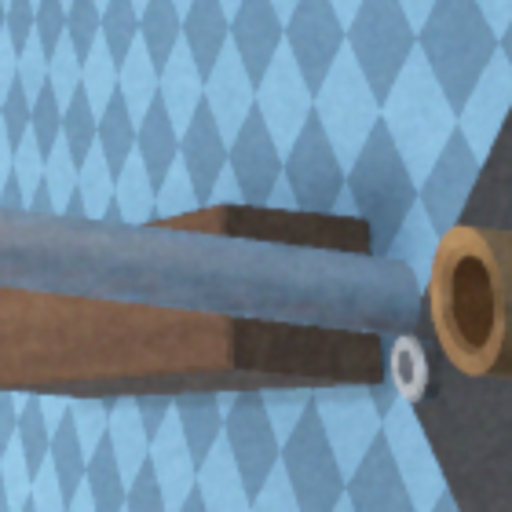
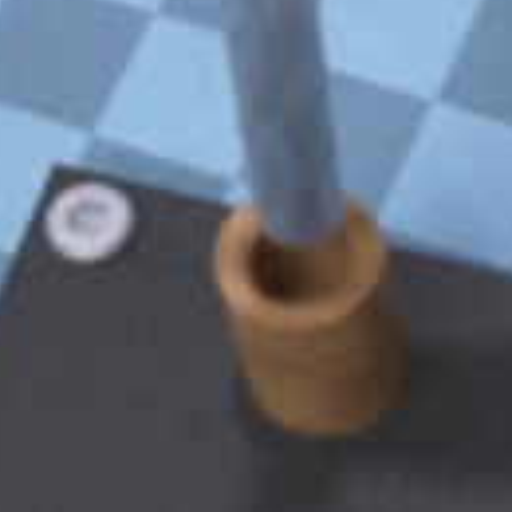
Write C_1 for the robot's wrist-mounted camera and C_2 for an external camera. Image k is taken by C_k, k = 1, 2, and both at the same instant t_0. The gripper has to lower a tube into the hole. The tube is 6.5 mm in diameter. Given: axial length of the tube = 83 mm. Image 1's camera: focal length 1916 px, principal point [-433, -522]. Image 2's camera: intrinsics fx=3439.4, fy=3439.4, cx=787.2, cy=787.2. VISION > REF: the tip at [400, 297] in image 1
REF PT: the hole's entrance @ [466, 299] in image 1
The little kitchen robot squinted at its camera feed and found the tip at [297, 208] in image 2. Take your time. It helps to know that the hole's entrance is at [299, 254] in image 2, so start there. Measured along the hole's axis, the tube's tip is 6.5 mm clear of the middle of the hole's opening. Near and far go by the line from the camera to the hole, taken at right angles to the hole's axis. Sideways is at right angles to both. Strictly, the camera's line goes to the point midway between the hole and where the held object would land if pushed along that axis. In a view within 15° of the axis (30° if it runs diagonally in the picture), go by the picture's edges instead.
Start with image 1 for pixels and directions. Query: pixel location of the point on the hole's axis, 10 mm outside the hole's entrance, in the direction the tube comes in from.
[359, 287]
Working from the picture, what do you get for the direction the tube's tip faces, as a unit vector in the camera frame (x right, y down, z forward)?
[0.98, 0.17, 0.11]
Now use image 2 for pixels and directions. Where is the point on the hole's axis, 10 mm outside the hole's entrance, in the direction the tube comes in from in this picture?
[280, 181]
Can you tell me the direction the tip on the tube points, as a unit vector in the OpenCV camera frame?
[-0.05, 0.42, 0.90]
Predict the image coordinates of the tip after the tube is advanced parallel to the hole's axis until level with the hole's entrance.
[310, 255]
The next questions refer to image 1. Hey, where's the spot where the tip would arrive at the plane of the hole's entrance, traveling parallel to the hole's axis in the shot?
[470, 305]
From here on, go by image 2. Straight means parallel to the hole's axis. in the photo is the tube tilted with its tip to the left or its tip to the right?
left
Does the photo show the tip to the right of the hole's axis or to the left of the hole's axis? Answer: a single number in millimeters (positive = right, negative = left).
1
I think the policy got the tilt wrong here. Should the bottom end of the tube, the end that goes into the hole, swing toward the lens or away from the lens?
away
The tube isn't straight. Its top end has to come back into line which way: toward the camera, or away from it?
toward
